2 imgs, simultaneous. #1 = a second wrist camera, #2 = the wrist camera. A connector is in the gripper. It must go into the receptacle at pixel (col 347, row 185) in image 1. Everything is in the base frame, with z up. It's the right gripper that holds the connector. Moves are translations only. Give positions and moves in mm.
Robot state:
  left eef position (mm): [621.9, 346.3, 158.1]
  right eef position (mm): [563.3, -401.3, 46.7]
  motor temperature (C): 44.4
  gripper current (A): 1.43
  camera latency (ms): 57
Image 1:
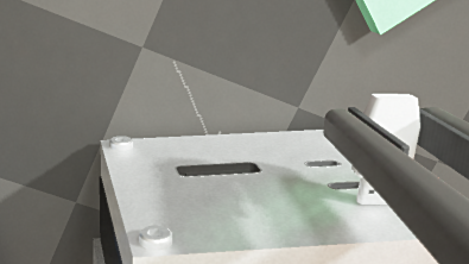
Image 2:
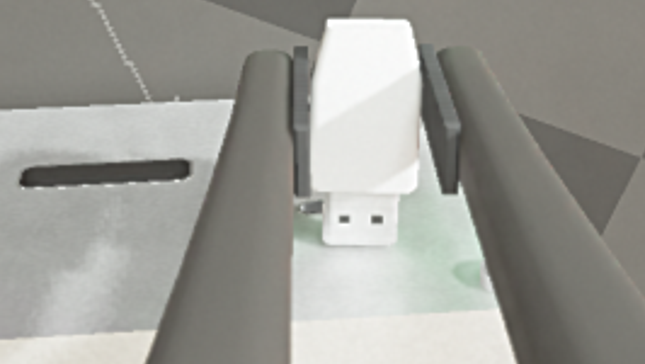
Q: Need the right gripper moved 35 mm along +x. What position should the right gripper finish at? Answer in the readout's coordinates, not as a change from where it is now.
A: [598.3, -401.3, 46.7]
